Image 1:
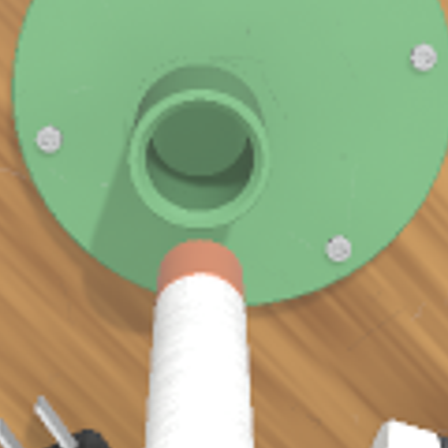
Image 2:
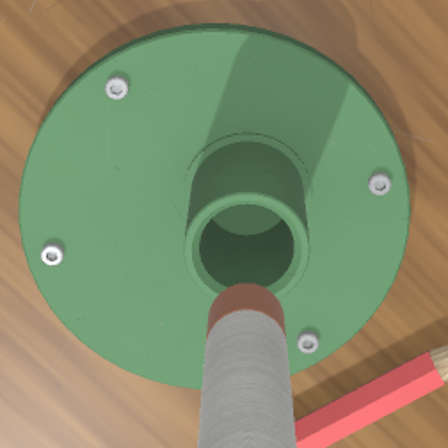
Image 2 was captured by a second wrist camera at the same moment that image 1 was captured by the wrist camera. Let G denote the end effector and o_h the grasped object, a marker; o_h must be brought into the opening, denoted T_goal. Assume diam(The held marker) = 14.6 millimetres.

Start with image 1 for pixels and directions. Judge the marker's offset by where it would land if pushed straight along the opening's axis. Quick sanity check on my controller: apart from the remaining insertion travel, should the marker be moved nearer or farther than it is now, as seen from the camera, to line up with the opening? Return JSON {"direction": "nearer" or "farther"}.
{"direction": "nearer"}
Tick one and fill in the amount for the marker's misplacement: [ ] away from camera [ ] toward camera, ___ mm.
Away from camera, 9.1 mm
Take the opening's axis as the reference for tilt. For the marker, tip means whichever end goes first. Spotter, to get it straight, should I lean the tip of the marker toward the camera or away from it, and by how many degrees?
Away from the camera, 8°
